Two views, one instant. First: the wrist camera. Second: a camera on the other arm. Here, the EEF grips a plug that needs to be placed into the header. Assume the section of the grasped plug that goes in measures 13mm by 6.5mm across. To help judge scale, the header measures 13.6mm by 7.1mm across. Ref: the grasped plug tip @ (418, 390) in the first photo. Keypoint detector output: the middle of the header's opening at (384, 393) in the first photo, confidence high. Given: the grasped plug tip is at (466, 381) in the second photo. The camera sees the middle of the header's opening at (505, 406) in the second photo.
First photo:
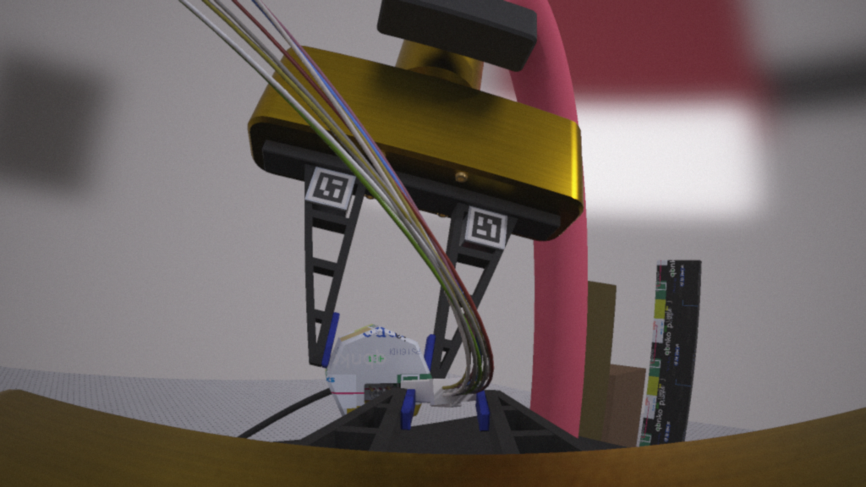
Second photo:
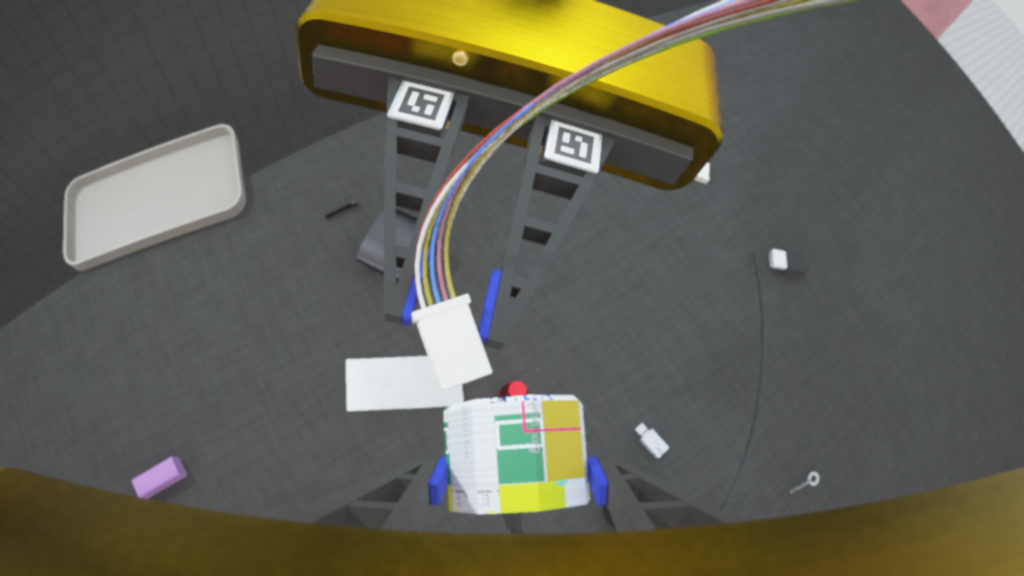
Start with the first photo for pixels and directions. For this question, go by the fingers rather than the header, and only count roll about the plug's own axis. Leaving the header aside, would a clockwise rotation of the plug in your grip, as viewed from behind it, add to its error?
No
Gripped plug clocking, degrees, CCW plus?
+5.2°
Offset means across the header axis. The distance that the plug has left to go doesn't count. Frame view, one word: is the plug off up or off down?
up
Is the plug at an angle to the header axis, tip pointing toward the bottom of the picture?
Yes
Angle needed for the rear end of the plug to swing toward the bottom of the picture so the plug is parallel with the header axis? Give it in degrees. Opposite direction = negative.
8.0
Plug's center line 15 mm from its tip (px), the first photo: (445, 390)
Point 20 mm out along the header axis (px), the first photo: (394, 406)
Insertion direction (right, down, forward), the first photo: [-0.25, 0.12, 0.96]
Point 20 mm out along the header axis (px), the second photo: (500, 329)
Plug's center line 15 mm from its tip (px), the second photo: (446, 325)
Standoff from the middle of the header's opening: 0.006 m
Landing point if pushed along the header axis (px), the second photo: (467, 406)
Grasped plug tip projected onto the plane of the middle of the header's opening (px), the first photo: (414, 386)
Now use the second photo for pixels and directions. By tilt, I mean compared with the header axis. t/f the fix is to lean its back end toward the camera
false
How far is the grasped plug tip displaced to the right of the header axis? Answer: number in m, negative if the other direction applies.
-0.009
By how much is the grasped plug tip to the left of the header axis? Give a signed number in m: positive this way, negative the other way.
0.009
